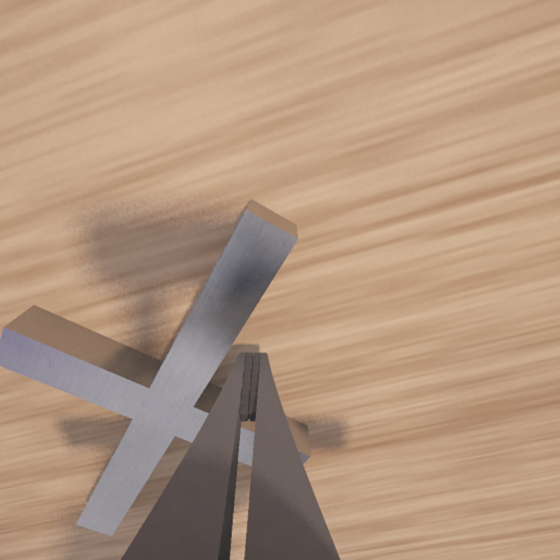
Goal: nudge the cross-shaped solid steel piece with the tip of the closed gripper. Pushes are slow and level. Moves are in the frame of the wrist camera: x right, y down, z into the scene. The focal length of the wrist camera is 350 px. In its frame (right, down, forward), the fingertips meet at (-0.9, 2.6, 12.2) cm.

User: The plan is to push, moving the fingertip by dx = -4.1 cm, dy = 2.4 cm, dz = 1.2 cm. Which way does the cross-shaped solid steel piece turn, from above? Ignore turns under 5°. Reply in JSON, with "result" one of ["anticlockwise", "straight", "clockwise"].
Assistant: {"result": "straight"}
